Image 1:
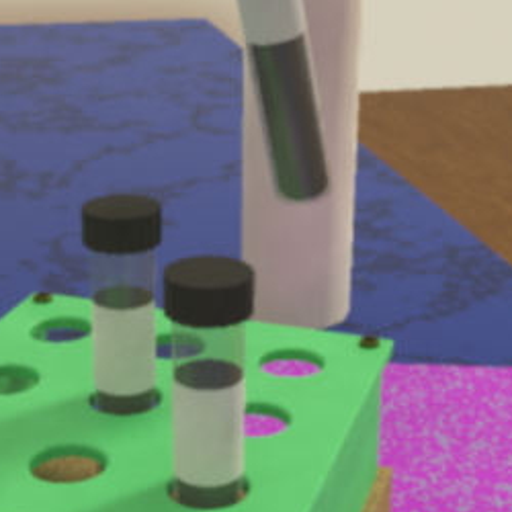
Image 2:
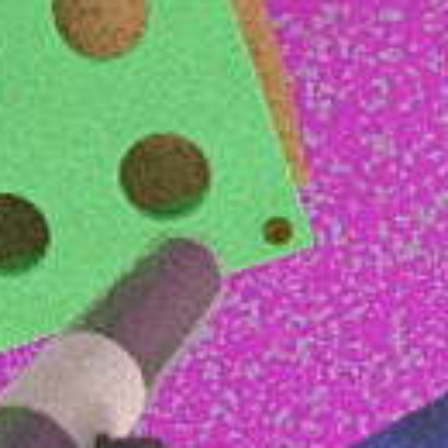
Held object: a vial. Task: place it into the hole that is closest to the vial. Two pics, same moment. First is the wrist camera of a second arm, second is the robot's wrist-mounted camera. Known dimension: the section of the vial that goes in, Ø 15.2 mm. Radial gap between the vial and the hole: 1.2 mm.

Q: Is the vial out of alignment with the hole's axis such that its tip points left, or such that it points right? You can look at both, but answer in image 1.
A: Right
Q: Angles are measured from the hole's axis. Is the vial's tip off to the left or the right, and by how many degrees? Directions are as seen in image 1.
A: The right, 11°
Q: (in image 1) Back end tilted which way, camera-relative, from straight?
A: Toward the camera.
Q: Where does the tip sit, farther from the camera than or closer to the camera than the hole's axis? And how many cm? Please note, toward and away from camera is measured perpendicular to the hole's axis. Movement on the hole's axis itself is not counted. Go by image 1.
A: 0.37 cm farther
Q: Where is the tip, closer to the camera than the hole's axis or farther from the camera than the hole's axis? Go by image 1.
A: Farther
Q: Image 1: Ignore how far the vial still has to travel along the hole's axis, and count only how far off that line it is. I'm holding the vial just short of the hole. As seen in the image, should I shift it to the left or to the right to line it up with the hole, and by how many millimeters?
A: To the left, 2.7 mm
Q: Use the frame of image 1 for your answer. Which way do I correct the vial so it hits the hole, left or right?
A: left
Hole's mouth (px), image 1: (290, 361)
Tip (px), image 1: (304, 191)
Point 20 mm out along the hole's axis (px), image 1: (292, 291)
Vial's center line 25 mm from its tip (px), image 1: (288, 104)
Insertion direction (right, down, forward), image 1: [-0.01, 0.95, 0.30]
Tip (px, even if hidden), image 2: (184, 271)
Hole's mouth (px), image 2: (163, 178)
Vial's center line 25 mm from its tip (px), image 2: (135, 330)
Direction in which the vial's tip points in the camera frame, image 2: [0.38, -0.40, 0.83]
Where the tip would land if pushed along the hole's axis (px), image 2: (187, 178)
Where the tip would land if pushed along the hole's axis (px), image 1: (300, 355)
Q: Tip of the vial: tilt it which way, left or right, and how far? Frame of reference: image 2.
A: 15° to the left
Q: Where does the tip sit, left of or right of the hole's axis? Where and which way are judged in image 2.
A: Right
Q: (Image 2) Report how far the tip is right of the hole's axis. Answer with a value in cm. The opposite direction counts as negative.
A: 0.46
